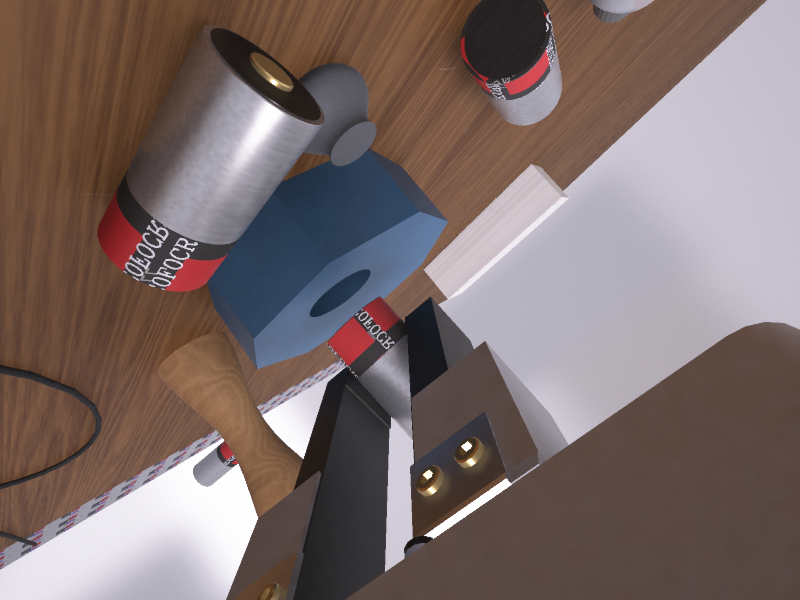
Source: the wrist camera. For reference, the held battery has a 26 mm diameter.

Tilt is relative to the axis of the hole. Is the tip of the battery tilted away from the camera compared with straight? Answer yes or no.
no
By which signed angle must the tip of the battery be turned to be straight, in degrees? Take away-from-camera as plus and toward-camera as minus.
+5.7°
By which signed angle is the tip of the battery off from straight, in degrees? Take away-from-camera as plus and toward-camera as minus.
-5.7°
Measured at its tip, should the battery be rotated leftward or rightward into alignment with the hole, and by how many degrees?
Rightward, 4.6°
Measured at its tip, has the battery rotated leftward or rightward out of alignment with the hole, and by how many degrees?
Leftward, 4.6°
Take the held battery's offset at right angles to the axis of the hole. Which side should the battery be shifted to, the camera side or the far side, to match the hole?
The far side, 5.0 mm.
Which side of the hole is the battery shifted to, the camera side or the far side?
The camera side, 5.0 mm.
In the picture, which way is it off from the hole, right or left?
left
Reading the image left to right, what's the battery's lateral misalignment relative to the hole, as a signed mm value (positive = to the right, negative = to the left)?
-2.2 mm
